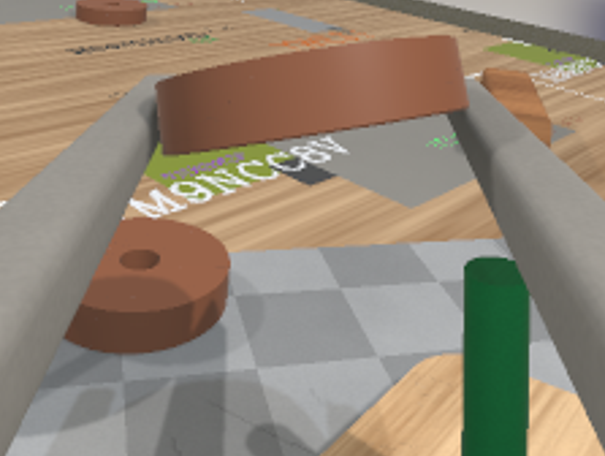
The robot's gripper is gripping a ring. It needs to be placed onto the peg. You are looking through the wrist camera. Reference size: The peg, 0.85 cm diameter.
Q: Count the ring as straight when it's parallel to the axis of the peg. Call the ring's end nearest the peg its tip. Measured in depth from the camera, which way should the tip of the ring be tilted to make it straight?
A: Away from the camera
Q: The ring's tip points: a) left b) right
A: b
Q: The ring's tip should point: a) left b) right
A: a
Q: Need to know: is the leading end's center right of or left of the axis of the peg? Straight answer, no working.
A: Left
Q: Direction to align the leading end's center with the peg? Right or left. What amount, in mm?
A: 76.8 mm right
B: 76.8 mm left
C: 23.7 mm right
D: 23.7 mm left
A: C
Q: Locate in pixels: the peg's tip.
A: (497, 270)
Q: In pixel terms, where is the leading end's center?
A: (317, 131)
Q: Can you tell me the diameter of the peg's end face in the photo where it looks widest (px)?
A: 67 px
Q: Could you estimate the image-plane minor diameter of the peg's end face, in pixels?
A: 29 px
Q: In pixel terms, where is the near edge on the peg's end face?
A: (500, 286)
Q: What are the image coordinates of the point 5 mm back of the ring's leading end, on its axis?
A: (311, 93)
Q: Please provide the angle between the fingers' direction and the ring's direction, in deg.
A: 110 degrees
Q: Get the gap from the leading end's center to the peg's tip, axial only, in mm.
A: 17.8 mm
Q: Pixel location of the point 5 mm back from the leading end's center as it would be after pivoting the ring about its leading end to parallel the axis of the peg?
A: (317, 94)
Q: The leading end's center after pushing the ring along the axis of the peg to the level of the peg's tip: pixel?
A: (316, 265)
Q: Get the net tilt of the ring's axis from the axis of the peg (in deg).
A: 17 degrees
